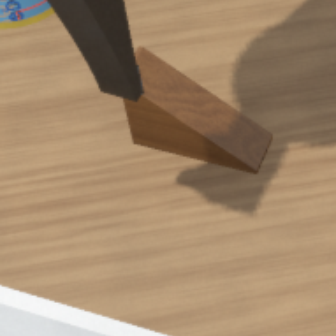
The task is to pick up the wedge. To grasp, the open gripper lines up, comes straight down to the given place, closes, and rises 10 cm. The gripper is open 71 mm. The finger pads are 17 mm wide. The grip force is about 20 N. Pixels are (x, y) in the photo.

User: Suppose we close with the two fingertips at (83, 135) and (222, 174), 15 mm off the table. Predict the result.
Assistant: The fingers miss it, and close on air.
